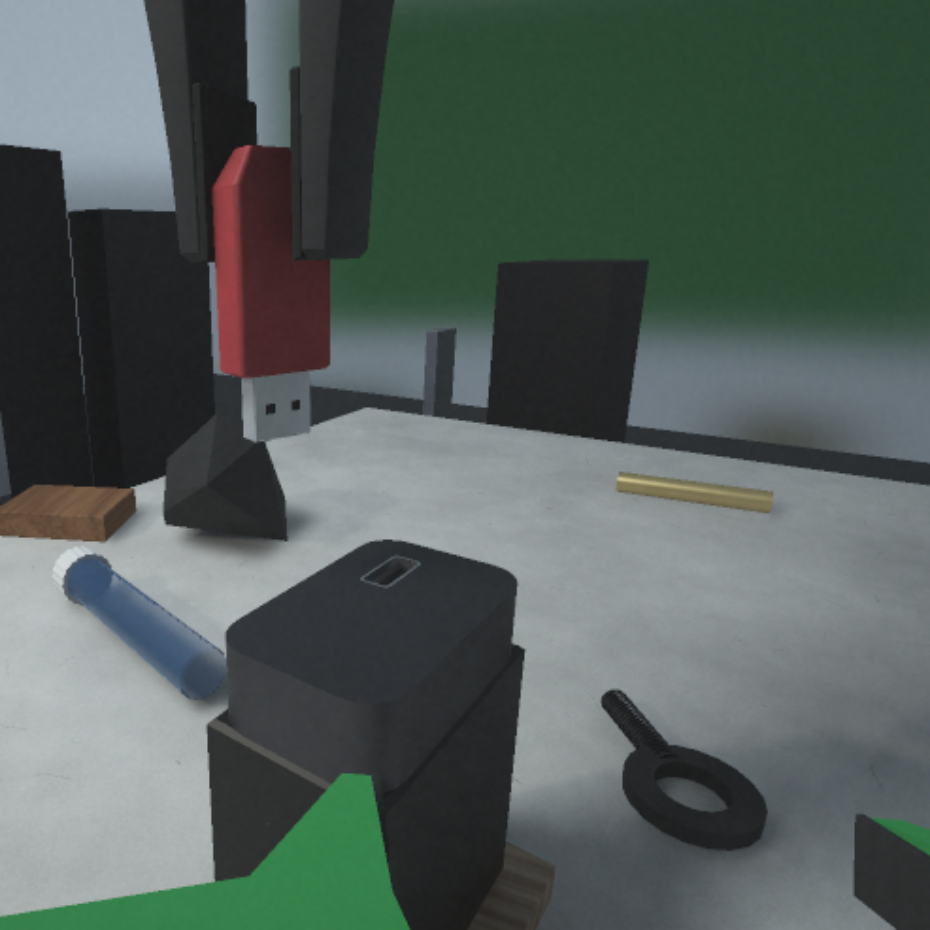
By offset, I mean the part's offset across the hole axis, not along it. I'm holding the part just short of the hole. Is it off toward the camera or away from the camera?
It's off away from the camera.
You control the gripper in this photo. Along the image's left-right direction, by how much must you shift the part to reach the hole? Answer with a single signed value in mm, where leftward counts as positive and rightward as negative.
-21 mm
